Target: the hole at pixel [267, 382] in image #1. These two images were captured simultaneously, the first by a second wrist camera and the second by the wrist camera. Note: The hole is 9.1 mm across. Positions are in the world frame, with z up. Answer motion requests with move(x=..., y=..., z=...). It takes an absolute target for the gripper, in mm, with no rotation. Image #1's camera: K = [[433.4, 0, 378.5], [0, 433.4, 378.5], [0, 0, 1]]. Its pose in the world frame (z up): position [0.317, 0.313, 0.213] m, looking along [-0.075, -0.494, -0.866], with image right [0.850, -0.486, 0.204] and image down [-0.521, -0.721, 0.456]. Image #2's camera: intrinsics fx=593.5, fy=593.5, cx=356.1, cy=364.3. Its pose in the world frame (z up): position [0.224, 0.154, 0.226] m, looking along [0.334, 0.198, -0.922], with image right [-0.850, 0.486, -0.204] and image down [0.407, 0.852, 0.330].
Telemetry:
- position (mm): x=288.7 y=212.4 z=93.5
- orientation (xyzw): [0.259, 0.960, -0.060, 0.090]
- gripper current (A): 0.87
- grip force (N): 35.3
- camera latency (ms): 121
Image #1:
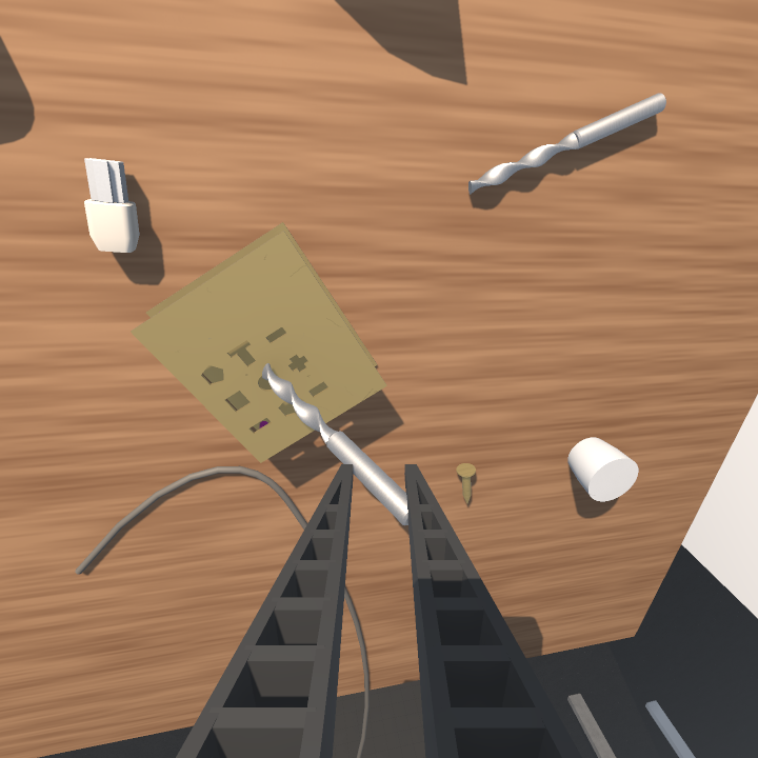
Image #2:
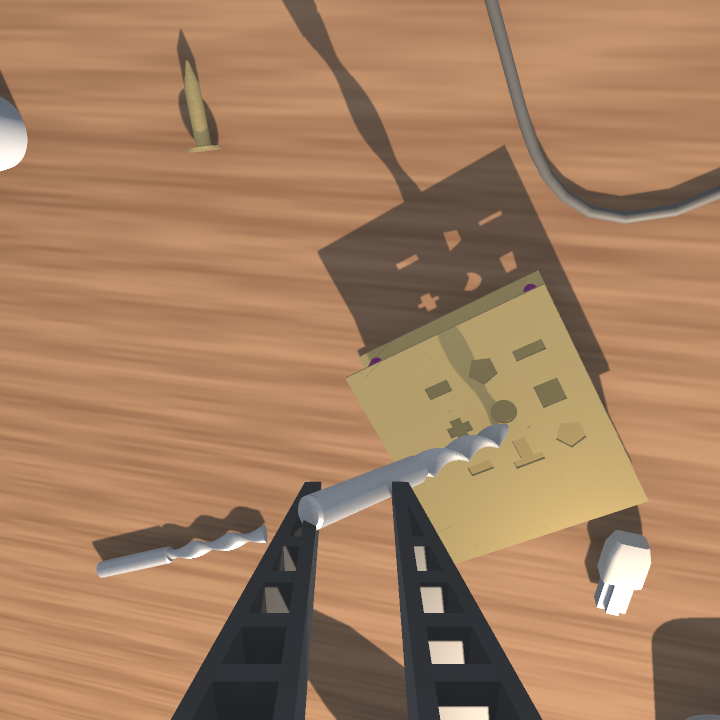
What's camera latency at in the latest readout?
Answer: 121 ms
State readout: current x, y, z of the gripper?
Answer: x=288.7 y=212.4 z=93.5
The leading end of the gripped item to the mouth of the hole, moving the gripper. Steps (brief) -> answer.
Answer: Now at x=288.7 y=212.4 z=93.5
Move by x=-3.7 y=-6.4 z=-2.5
x: 288.7 - 3.7 = 285.0
y: 212.4 - 6.4 = 206.0
z: 93.5 - 2.5 = 91.0
Final answer: move(x=285.0, y=206.0, z=91.0)
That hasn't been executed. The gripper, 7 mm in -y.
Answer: move(x=288.7, y=205.4, z=93.5)
